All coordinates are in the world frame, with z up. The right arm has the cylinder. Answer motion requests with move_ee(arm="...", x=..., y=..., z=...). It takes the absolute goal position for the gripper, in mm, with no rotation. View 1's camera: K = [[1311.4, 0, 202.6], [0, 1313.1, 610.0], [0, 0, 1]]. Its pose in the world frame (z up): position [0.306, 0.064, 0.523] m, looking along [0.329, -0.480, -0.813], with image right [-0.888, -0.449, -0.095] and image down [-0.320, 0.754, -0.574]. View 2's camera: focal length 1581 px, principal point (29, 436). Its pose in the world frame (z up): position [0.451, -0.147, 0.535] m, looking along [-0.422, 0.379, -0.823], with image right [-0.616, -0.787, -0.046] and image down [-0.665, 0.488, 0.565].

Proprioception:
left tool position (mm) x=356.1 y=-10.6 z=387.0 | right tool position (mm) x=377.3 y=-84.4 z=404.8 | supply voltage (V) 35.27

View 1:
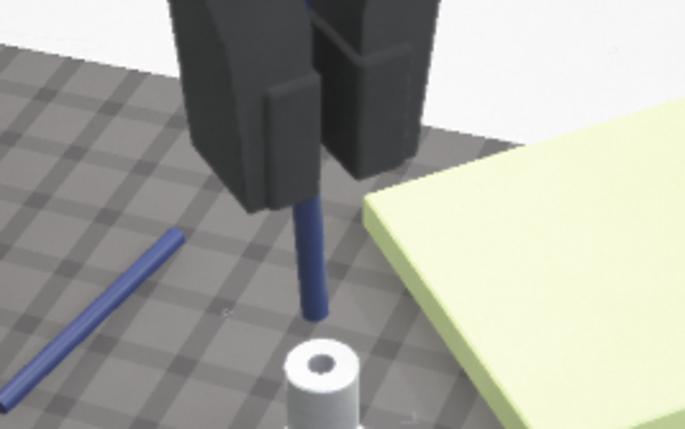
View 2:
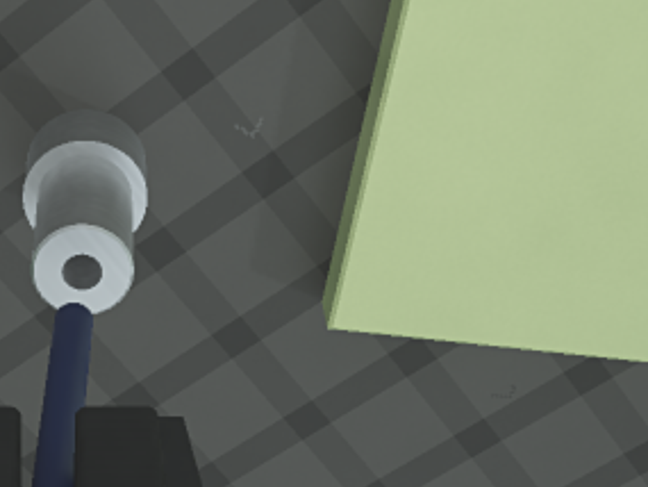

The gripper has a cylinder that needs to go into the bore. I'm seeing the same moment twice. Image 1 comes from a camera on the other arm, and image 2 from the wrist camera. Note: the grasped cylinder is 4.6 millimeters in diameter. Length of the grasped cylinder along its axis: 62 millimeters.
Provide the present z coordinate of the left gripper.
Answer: 387.0 mm

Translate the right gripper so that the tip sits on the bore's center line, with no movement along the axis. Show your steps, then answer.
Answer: Now at x=377.3 y=-84.4 z=404.8
Move by x=-0.6 y=-0.5 z=0.0
x: 377.3 - 0.6 = 376.7
y: -84.4 - 0.5 = -84.9
z: 404.8 + 0.0 = 404.8
Answer: move_ee(arm="right", x=376.7, y=-84.9, z=404.8)
